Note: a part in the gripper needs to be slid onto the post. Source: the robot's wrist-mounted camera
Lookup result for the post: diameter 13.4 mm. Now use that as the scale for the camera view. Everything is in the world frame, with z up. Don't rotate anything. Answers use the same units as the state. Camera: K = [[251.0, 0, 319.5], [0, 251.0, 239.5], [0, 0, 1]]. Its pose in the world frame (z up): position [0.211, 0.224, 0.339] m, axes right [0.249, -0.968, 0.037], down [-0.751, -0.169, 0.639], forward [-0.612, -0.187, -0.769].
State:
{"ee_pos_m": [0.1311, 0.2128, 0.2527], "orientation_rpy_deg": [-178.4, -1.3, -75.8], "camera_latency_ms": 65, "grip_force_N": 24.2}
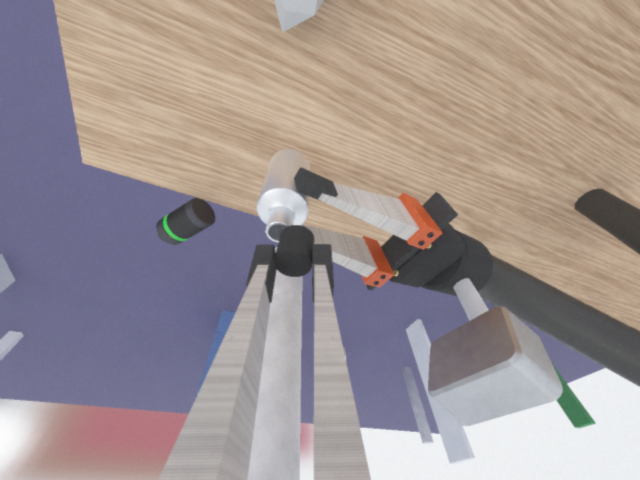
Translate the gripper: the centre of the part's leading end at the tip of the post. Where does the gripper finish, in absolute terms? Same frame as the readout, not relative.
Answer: [0.1295, 0.2221, 0.2493]
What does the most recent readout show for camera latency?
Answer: 65 ms
